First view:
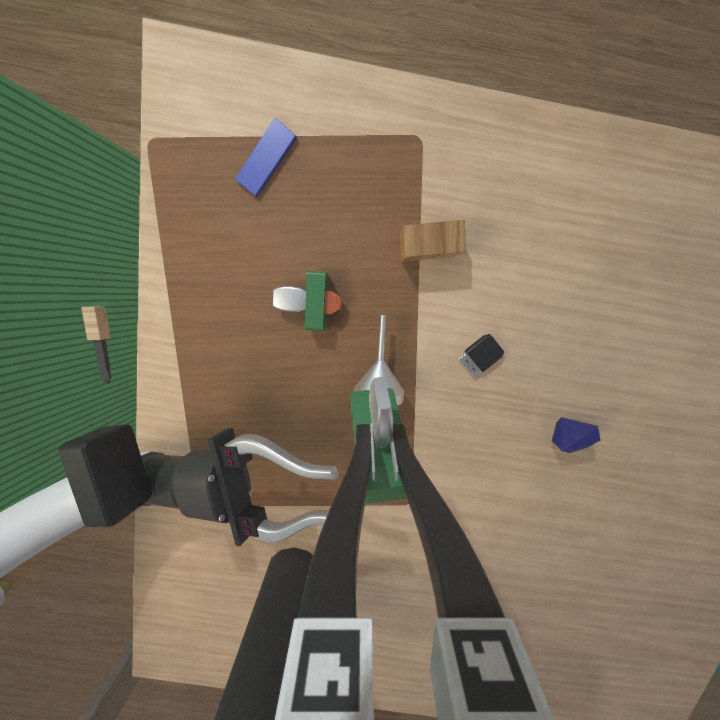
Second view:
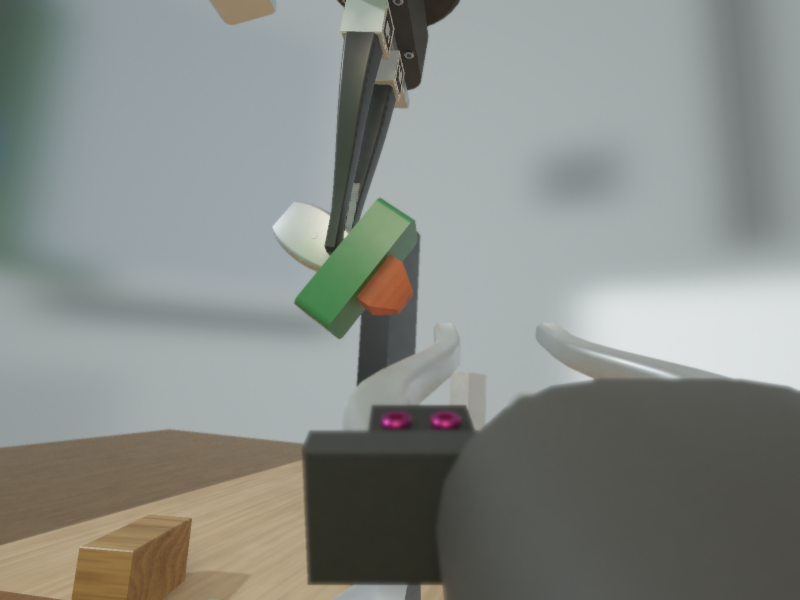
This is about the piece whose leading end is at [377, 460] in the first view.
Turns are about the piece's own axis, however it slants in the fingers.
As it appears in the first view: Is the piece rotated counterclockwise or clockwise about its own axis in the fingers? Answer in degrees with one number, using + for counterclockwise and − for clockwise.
7
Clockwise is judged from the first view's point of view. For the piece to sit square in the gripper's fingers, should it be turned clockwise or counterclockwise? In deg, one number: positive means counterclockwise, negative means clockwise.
-7
